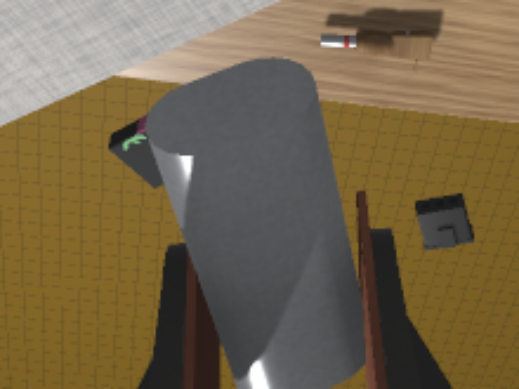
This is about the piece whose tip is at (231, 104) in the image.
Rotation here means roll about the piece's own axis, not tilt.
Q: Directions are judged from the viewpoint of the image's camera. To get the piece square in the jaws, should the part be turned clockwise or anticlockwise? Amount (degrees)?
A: clockwise, 20°

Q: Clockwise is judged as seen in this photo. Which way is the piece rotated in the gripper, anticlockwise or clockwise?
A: anticlockwise

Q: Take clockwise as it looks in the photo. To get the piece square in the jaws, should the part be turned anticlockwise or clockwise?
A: clockwise

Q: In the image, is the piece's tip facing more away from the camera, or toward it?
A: toward
